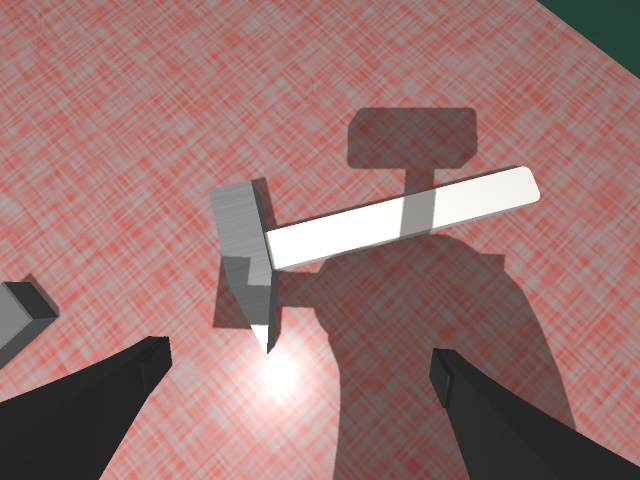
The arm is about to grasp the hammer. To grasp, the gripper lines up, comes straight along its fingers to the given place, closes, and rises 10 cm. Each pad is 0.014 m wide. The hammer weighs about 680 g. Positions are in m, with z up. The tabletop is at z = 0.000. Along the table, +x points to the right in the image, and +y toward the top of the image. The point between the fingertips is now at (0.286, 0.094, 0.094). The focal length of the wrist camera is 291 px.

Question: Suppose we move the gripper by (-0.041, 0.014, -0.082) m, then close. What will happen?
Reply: It swings in the fingers, since they grip too far from its center of mass.

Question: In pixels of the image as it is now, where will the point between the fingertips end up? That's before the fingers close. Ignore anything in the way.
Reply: (251, 309)
